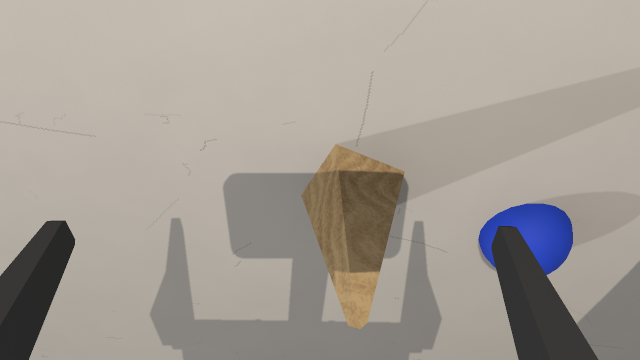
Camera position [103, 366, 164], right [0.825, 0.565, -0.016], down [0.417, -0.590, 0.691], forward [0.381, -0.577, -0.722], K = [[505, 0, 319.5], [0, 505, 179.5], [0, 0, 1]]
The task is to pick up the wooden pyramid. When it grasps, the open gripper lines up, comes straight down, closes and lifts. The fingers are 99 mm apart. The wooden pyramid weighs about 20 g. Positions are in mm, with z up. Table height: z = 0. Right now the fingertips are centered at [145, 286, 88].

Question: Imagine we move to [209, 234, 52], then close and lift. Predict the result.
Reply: It slips out as the fingers close.
